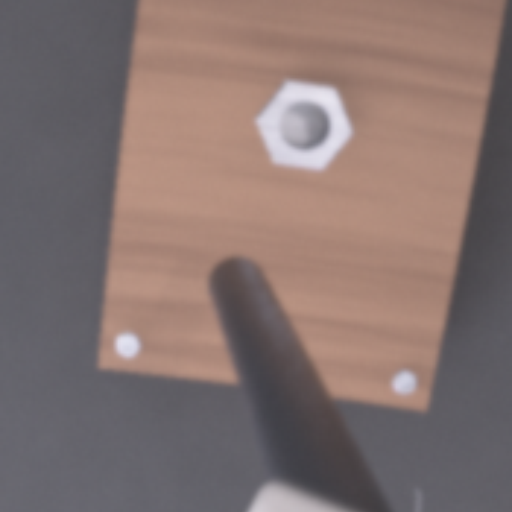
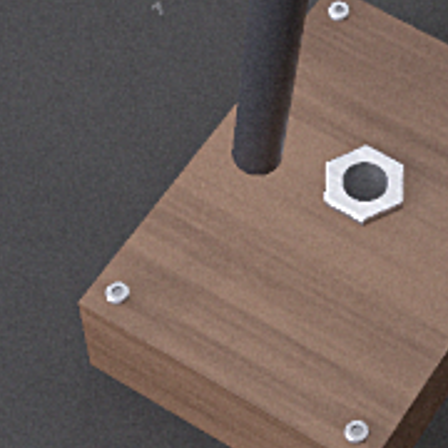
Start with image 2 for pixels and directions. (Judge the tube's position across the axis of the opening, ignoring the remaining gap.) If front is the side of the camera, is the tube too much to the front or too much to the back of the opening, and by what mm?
Too much to the front, 16.3 mm.

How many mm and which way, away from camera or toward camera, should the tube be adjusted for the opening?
16.3 mm away from the camera.

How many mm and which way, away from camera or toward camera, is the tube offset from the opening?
16.3 mm toward the camera.

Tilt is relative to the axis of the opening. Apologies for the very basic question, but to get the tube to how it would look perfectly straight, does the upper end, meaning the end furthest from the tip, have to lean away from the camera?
Yes

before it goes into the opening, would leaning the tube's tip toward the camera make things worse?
no

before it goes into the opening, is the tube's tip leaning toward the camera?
no

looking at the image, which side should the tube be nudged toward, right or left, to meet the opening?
right

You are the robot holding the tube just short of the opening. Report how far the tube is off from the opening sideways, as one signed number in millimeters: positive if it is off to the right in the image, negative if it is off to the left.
-20.5 mm

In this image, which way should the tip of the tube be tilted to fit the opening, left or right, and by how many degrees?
Right, 5 degrees
